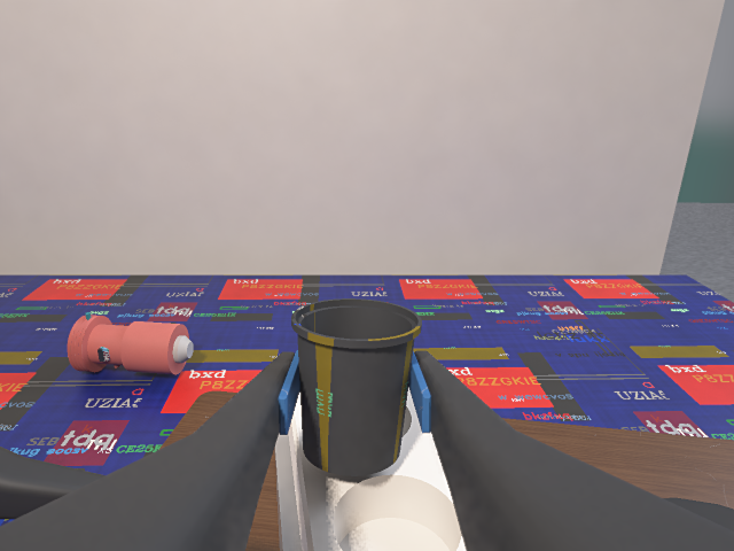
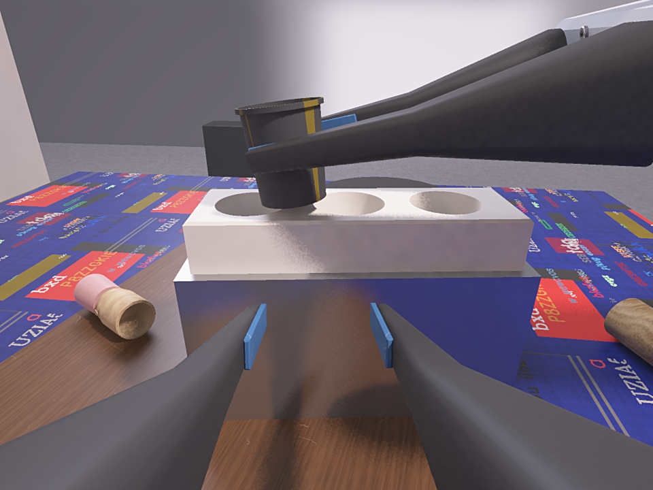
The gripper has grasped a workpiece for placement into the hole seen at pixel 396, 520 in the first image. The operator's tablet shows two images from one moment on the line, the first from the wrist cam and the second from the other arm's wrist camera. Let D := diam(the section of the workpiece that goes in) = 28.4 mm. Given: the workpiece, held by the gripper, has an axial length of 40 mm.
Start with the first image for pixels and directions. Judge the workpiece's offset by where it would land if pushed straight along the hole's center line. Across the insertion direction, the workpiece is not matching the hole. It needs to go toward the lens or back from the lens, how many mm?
Toward the lens, 22.1 mm.
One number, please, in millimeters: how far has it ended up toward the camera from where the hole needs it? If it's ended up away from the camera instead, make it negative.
-22.1 mm
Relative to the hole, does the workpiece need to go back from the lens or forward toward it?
Forward toward the lens, 22.1 mm.
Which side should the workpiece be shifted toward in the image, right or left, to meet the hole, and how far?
Right, 13.0 mm
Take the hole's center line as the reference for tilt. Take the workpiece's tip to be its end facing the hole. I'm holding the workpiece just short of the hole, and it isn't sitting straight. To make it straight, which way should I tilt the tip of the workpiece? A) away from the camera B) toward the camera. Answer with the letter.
A
